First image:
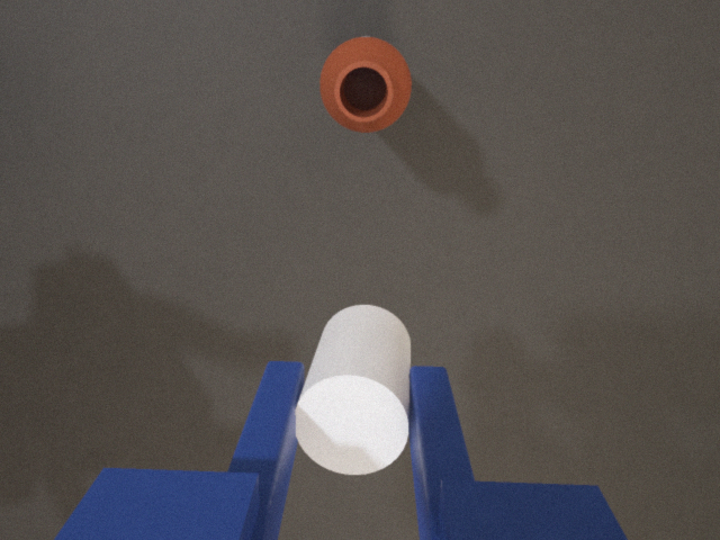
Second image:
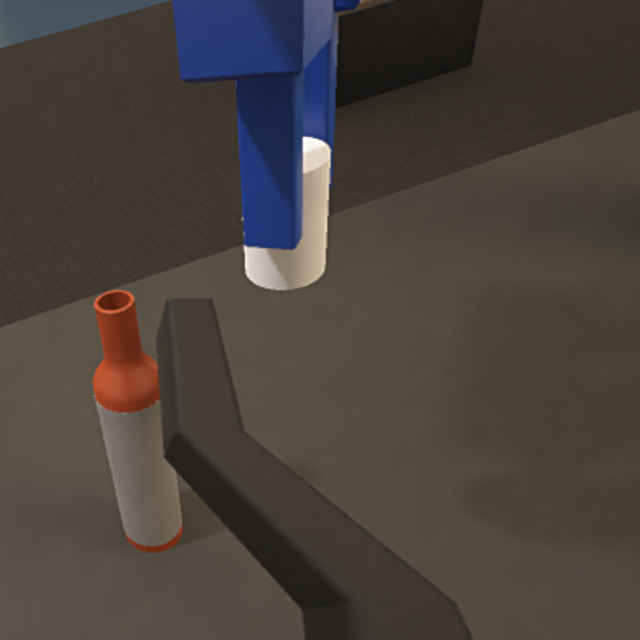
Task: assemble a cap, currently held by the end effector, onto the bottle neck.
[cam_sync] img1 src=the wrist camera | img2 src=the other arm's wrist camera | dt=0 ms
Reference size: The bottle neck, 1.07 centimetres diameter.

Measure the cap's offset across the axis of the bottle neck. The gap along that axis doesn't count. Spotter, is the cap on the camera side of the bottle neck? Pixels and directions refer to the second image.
Yes
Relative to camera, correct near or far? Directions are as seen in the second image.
Far
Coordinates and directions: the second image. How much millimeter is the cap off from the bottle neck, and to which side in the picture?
40.3 mm to the right
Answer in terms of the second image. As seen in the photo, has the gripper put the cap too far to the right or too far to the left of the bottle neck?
It has put it too far to the right.
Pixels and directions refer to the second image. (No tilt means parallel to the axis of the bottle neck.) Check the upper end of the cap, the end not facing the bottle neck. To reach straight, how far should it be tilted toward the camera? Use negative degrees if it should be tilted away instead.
-4°
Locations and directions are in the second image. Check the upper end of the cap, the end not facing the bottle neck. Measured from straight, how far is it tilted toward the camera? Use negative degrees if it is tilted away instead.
4°
